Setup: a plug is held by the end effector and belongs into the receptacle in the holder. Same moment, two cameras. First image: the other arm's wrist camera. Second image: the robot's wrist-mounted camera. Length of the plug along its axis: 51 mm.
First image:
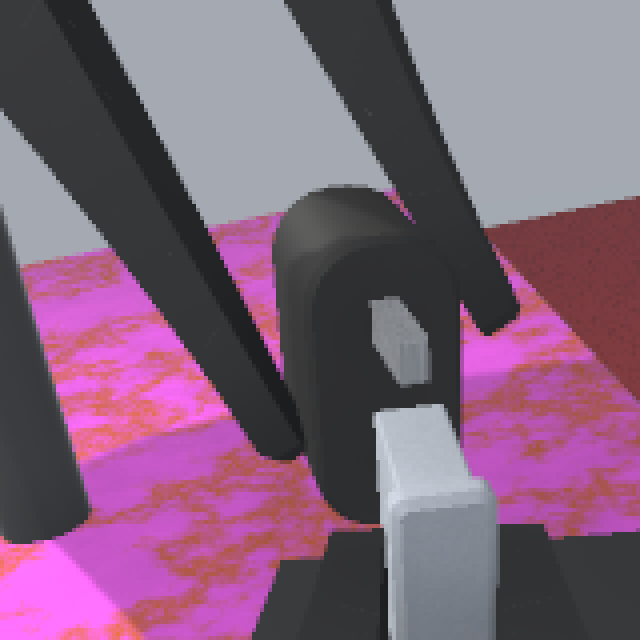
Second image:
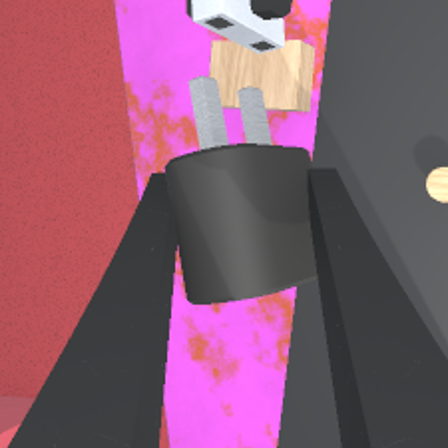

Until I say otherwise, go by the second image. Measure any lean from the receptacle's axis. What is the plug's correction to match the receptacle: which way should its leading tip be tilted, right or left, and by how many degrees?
Right, 6 degrees

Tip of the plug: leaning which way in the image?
Left

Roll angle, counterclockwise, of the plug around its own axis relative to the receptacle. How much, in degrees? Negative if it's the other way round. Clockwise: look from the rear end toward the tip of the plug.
1

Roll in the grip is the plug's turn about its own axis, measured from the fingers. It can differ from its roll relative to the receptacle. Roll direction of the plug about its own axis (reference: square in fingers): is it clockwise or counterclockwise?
counterclockwise

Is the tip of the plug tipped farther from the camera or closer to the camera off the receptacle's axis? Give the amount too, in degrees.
2° closer

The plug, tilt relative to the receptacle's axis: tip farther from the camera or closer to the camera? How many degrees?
2° closer

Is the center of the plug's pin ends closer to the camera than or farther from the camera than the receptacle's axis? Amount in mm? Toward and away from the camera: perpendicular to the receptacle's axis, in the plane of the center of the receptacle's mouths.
2.2 mm closer

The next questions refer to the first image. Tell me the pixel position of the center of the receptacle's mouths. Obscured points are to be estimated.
(414, 520)

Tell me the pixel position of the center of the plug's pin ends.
(418, 439)

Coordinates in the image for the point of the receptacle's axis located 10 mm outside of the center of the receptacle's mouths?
(401, 480)

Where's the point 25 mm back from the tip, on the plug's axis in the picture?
(378, 374)

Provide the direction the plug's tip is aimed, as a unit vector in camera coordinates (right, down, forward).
[0.18, 0.48, -0.86]

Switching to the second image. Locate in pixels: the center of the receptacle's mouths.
(242, 35)

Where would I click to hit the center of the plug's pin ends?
(227, 84)

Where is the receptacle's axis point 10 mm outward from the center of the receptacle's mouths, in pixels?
(244, 73)

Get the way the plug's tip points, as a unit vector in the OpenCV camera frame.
[-0.17, -0.98, 0.11]

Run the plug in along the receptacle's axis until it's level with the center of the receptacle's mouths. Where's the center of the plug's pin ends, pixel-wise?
(224, 34)

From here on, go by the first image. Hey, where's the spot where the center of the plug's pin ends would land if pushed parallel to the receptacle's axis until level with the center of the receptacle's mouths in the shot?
(435, 489)

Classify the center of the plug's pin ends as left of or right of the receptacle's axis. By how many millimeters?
3.7 mm right

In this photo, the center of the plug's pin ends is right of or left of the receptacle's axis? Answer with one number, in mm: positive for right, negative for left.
3.7

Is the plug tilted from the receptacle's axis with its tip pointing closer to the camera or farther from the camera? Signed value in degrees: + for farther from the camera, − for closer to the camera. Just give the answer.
-4

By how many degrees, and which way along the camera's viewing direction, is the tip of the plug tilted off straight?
4° toward the camera
